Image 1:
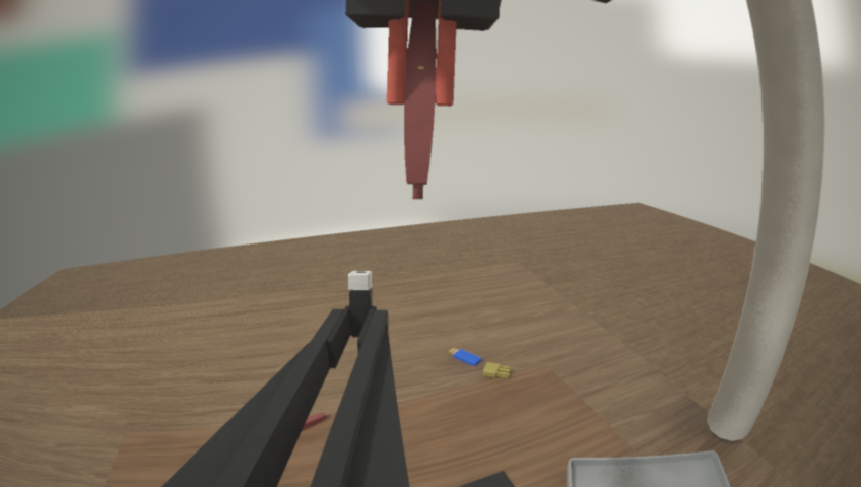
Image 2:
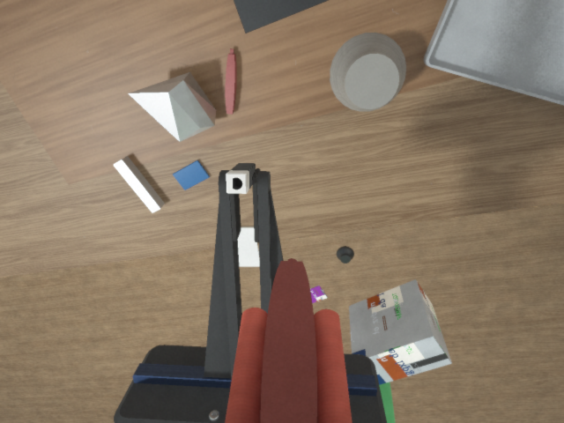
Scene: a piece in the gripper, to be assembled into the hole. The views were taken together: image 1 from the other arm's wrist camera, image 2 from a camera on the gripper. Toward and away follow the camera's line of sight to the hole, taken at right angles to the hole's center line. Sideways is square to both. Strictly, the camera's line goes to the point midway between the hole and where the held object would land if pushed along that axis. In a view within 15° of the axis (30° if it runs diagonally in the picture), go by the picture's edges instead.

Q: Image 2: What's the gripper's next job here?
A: Move the piece 26.4 mm left and 9.9 mm to the near side. Then guide it straight in.

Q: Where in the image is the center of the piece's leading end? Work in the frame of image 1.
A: (416, 199)

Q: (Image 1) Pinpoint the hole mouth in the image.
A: (360, 272)

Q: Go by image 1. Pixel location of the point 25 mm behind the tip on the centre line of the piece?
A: (419, 120)

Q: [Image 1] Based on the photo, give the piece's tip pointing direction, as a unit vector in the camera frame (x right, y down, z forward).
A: [-0.03, 1.00, 0.06]

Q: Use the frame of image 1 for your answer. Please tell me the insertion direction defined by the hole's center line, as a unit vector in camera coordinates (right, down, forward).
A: [0.00, 1.00, 0.07]

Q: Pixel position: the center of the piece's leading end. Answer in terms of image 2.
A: (291, 264)

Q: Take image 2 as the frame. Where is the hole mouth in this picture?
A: (236, 183)

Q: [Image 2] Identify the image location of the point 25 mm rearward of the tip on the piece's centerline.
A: (290, 310)

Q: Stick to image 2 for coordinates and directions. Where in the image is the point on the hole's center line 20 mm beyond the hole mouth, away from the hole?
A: (223, 197)

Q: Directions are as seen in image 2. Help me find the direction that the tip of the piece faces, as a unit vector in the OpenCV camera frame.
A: [0.02, -0.28, 0.96]

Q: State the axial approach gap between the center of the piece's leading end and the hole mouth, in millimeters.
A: 25.4

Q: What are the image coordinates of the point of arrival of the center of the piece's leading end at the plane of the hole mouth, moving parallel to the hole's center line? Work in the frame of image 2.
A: (294, 234)

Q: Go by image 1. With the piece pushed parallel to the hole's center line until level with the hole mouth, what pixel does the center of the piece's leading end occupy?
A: (416, 281)

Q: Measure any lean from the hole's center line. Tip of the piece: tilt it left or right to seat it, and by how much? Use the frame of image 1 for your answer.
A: Right by 2°
